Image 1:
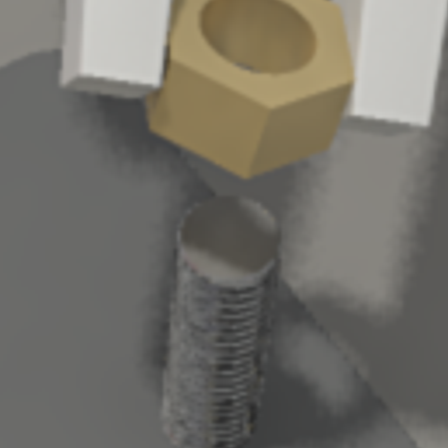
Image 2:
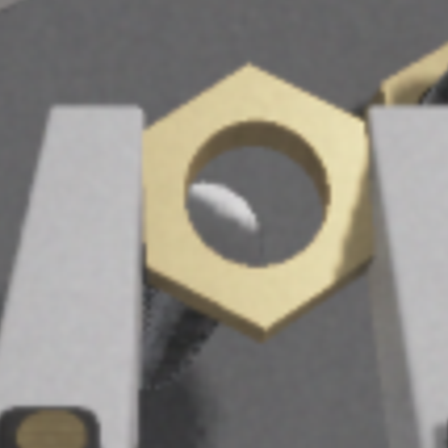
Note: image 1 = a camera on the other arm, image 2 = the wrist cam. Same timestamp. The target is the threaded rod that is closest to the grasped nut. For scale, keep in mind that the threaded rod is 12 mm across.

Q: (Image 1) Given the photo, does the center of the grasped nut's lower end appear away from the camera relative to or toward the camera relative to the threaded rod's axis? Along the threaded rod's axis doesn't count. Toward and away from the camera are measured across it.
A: Away

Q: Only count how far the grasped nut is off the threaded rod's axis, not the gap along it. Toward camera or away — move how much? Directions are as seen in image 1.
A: 4 mm toward the camera.

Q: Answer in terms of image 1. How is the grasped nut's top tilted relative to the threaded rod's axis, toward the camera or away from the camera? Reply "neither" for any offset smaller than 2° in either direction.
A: Away

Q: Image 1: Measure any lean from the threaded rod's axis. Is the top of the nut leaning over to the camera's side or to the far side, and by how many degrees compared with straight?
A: To the far side, 9 degrees.
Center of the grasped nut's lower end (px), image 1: (234, 103)
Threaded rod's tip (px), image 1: (229, 236)
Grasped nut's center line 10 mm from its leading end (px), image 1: (257, 32)
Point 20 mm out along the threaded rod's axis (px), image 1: (242, 123)
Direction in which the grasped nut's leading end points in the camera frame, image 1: [-0.22, 0.77, 0.60]
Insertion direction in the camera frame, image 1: [-0.04, 0.70, 0.72]
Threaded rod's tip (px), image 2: (206, 236)
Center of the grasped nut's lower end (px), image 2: (253, 215)
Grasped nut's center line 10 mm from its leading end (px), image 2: (256, 192)
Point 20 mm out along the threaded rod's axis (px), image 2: (248, 167)
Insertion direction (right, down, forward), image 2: [-0.18, 0.54, 0.82]
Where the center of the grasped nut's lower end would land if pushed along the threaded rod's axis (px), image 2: (214, 276)
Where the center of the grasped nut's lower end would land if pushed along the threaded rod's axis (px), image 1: (222, 207)

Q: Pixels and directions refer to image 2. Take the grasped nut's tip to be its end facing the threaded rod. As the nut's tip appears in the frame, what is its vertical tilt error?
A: Tip tilted up
